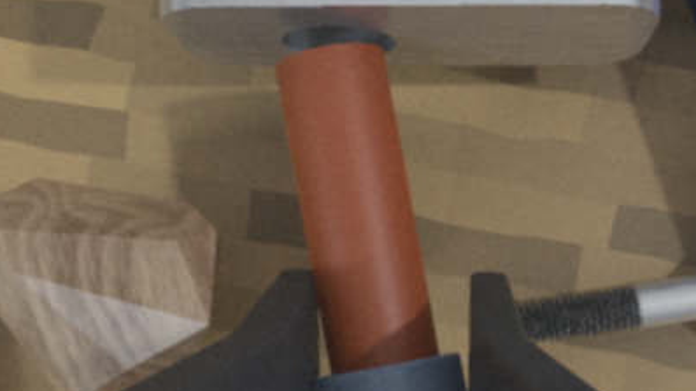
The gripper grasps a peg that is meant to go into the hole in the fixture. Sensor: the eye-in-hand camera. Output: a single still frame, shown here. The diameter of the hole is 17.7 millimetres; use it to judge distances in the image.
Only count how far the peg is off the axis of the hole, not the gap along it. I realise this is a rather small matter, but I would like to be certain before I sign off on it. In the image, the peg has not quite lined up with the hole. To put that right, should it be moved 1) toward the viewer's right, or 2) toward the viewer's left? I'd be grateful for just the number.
1
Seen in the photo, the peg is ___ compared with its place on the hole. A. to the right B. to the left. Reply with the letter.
B
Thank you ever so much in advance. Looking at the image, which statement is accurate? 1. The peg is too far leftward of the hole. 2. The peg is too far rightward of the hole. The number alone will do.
1
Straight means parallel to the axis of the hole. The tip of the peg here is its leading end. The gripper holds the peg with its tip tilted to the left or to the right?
The tip is tilted to the left.
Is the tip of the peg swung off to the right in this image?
No.
